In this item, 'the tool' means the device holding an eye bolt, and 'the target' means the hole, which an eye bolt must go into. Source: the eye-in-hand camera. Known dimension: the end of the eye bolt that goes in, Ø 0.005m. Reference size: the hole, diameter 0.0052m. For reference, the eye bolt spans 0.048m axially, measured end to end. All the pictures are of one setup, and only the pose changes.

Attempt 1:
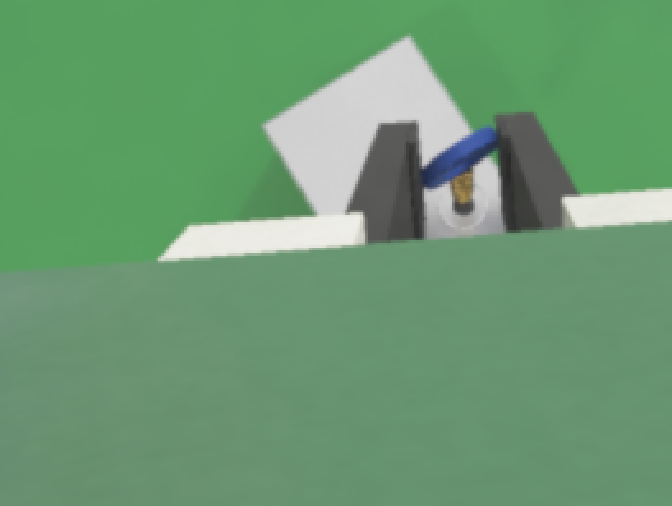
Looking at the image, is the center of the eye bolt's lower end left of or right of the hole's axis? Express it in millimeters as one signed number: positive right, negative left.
0.0
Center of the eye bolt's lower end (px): (462, 191)
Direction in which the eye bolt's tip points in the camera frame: [-0.01, 0.22, 0.98]

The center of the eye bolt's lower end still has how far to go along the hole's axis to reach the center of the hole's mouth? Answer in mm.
Hard to tell from nearly end-on: probably 0 to 24 mm. A side view would help.

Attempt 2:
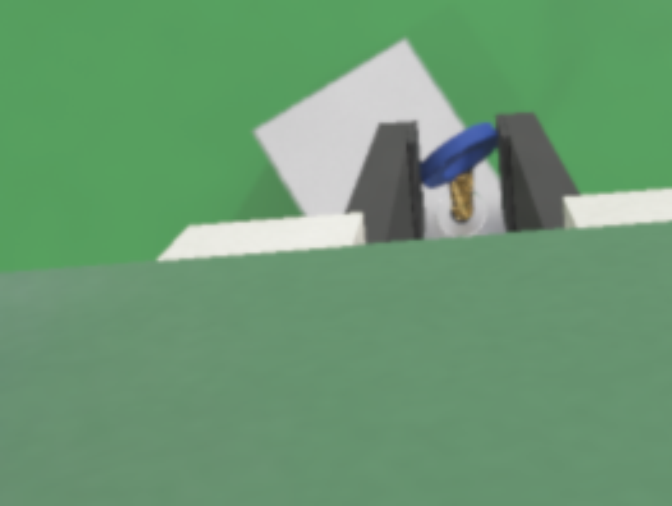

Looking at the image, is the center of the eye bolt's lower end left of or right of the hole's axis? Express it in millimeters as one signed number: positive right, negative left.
0.6
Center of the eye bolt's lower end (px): (463, 208)
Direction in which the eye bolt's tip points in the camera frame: [0.00, 0.32, 0.95]

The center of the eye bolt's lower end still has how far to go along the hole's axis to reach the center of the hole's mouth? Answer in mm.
Hard to tell from nearly end-on: probably 0 to 16 mm. A side view would help.

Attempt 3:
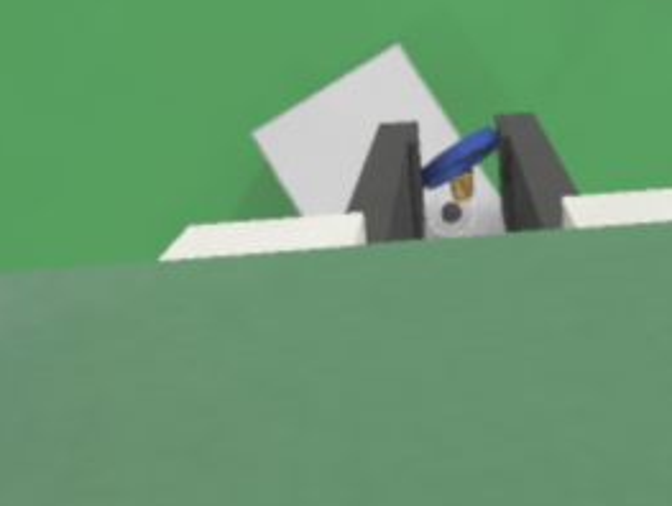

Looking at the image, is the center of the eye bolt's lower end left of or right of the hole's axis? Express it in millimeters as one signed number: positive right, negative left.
2.8
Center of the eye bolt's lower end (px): (462, 191)
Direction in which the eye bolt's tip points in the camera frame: [-0.01, 0.22, 0.98]

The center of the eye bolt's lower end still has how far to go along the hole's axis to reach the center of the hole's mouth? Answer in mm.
Hard to tell from nearly end-on: probably 1 to 26 mm. A side view would help.

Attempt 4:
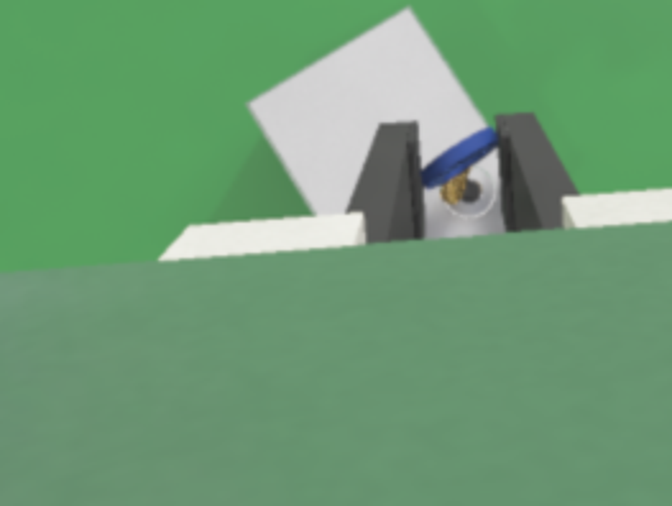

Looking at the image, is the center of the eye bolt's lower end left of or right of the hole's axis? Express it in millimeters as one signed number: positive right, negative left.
-3.8
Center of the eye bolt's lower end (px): (451, 193)
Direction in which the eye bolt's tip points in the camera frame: [-0.07, 0.23, 0.97]

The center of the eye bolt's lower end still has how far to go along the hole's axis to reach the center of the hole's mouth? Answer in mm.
Hard to tell from nearly end-on: probably 0 to 3 mm. A side view would help.

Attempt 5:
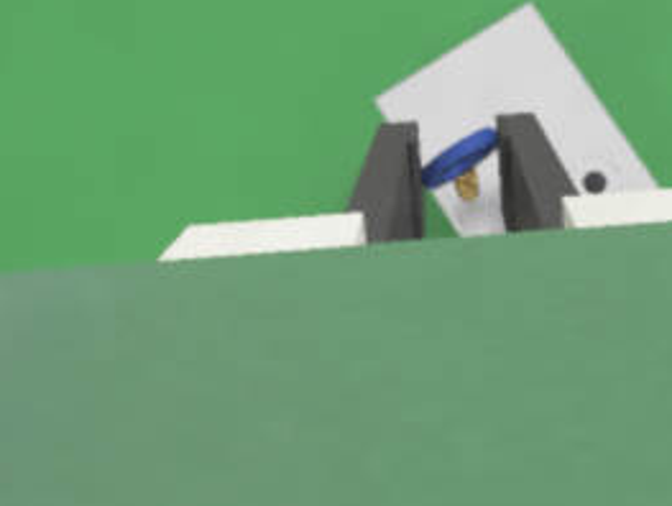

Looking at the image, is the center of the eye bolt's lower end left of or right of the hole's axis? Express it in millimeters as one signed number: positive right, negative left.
-27.4
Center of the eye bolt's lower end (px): (468, 190)
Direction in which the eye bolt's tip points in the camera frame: [0.02, 0.21, 0.98]

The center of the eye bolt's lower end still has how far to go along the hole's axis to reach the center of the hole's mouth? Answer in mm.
Hard to tell from nearly end-on: probably 0 to 7 mm. A side view would help.

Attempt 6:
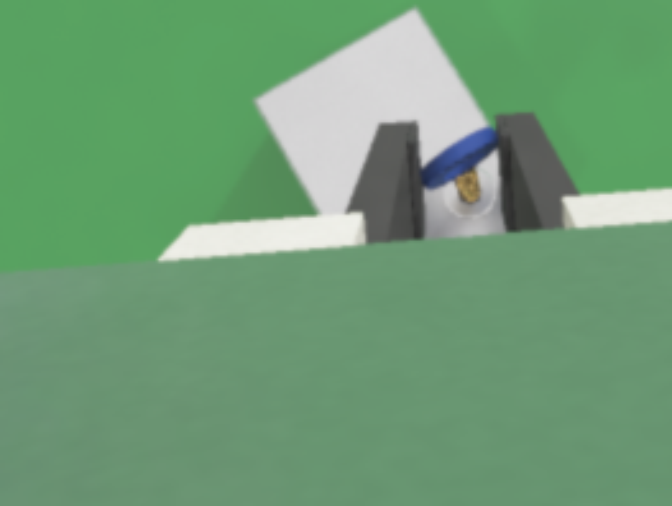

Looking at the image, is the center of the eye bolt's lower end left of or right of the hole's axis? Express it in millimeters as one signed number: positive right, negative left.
0.0
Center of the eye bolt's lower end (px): (469, 190)
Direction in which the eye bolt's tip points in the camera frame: [0.03, 0.21, 0.98]

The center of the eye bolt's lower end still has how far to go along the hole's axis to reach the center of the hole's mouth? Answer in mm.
Hard to tell from nearly end-on: probably 0 to 5 mm. A side view would help.

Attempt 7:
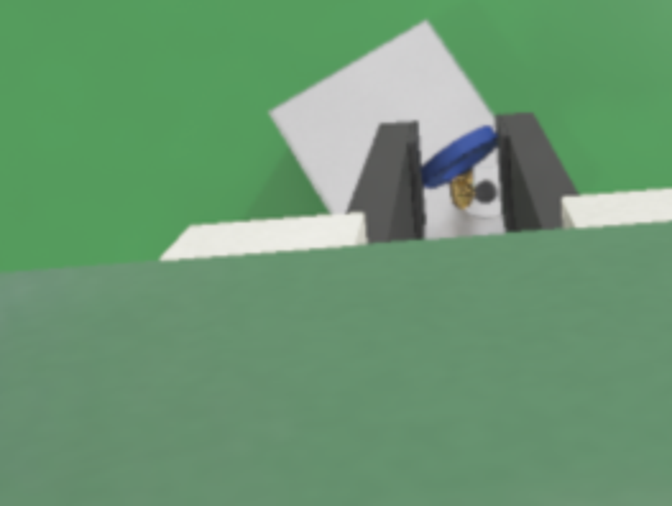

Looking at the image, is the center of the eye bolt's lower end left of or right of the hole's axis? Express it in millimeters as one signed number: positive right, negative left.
-5.0
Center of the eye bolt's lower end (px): (462, 198)
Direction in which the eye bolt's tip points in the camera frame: [-0.01, 0.26, 0.97]
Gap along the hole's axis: 3.0 mm

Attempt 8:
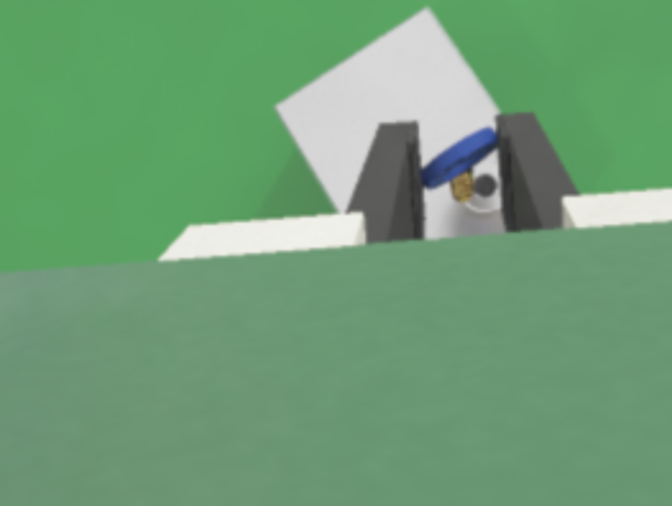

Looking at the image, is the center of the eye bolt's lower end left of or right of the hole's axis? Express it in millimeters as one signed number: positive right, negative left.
-4.6
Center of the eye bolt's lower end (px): (462, 191)
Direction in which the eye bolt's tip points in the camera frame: [-0.01, 0.22, 0.98]

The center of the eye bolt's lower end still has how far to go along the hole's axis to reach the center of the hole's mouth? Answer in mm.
Hard to tell from nearly end-on: probably 0 to 5 mm. A side view would help.
